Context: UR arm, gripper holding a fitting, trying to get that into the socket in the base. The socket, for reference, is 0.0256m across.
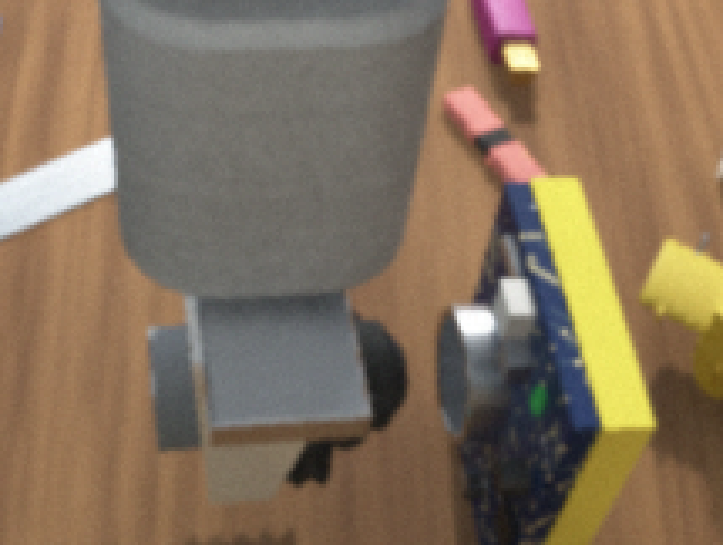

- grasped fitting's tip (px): (401, 373)
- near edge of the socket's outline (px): (465, 375)
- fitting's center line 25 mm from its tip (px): (284, 380)
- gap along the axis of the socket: 10.5 mm
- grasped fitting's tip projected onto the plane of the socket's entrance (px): (450, 371)
